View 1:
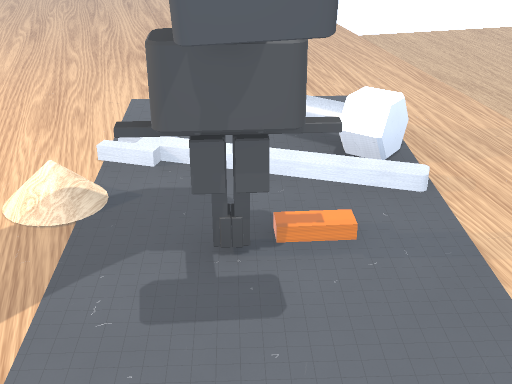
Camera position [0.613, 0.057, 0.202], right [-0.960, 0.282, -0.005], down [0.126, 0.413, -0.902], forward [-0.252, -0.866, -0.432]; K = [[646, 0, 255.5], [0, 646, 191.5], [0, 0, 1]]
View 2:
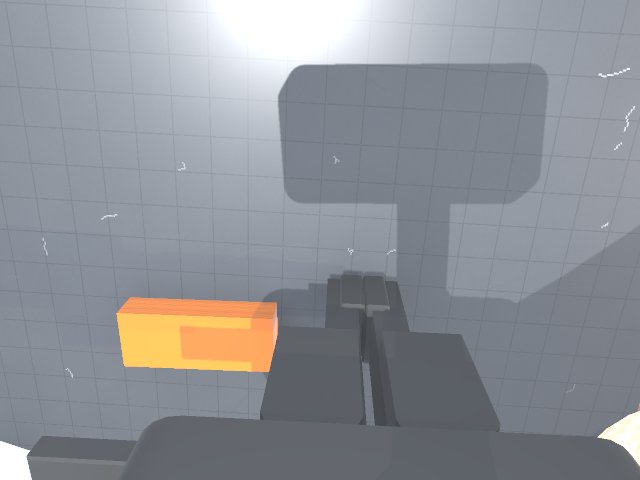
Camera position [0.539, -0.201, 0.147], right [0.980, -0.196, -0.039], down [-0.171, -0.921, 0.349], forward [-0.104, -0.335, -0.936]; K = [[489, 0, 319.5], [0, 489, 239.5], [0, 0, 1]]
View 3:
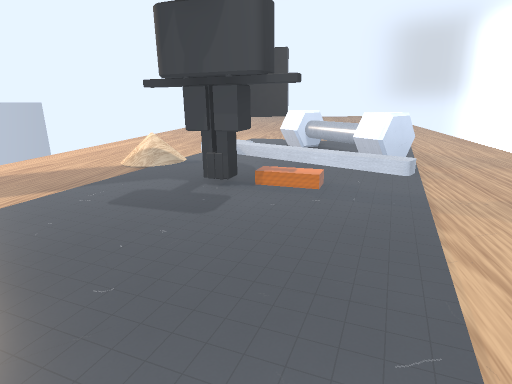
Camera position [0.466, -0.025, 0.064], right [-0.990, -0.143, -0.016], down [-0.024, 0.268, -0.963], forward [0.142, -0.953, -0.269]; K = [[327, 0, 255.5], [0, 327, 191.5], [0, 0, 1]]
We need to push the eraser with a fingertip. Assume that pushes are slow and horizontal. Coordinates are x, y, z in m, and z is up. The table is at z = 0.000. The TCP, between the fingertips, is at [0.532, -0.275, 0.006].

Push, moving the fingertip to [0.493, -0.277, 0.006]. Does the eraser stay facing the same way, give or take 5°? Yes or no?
Yes

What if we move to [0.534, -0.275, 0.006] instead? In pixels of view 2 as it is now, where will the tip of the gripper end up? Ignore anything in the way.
[367, 301]

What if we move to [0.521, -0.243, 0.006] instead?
[307, 213]
